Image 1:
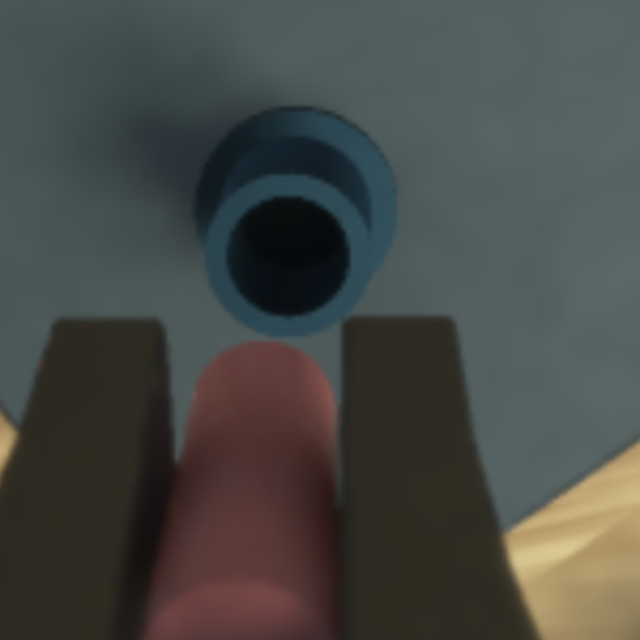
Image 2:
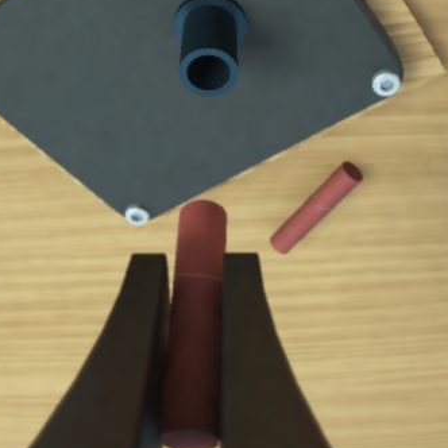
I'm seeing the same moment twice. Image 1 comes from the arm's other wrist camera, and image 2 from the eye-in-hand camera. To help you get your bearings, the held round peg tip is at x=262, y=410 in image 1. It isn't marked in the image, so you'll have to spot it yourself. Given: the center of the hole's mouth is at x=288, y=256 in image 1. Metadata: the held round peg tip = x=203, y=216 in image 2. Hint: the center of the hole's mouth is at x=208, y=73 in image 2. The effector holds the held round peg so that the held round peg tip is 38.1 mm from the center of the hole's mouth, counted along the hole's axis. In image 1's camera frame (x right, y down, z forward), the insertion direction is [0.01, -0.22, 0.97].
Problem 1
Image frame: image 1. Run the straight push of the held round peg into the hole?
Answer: Yes. It's lined up and straight, so guide it straight in.
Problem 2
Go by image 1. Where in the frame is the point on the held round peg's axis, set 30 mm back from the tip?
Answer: x=245, y=612
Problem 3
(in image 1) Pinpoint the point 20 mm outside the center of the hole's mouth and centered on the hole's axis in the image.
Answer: x=276, y=325
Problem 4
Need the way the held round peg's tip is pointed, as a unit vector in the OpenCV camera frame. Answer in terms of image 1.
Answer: [-0.01, -0.21, 0.98]
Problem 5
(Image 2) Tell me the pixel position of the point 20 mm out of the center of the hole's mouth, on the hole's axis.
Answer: x=205, y=139
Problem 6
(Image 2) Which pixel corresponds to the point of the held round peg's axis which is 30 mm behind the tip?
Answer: x=192, y=392
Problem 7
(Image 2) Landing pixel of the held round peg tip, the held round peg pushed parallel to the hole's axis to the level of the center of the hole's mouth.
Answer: x=208, y=72
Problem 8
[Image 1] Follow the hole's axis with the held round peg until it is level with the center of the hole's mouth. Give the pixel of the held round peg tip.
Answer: x=288, y=257
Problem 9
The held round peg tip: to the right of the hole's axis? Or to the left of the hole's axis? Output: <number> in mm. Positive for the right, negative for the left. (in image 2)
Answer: 0.0
